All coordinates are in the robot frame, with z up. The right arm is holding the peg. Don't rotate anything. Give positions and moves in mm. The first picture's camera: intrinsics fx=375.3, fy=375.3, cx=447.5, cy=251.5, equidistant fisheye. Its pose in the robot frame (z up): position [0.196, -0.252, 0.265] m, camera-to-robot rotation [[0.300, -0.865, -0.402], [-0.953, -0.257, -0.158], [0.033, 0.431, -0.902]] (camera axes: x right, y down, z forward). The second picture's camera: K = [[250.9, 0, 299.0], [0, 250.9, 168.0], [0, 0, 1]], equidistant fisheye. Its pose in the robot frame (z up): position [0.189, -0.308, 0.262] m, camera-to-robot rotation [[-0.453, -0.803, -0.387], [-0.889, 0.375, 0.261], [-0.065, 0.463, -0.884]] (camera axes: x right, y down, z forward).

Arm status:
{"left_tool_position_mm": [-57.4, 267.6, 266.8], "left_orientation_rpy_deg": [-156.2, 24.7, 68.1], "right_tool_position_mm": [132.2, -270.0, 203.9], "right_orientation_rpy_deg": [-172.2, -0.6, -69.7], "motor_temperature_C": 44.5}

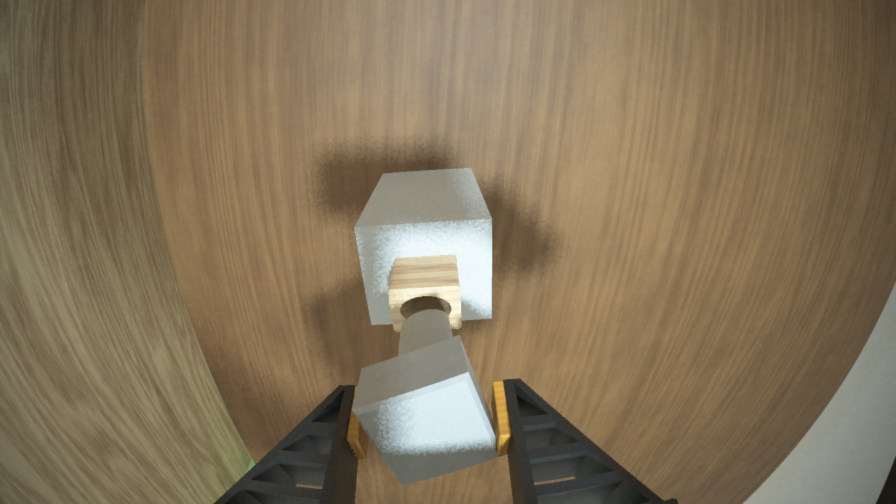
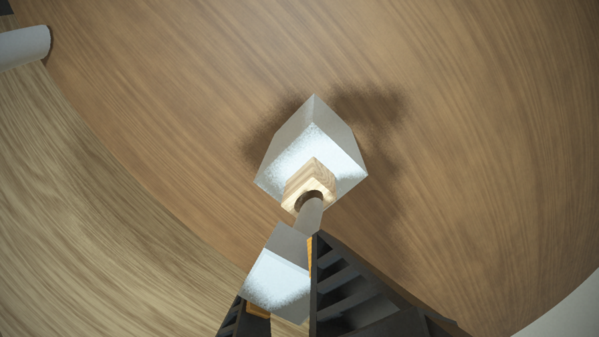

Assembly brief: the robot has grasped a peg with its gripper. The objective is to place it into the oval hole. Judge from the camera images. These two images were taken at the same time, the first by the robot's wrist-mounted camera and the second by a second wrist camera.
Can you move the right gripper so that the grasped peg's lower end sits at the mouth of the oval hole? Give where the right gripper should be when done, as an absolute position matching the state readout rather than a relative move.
[134.8, -269.5, 198.7]

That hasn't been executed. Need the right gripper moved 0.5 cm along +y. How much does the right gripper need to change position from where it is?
[0.0, 5.0, 0.0]

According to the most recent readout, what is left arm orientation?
[-156.2, 24.7, 68.1]
